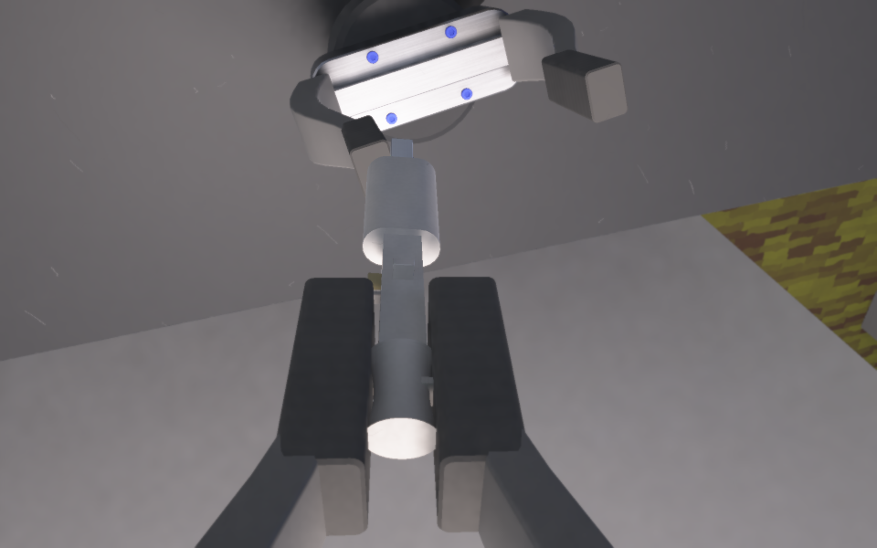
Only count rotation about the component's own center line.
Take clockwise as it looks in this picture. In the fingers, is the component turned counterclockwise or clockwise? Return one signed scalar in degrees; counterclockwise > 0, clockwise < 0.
-4
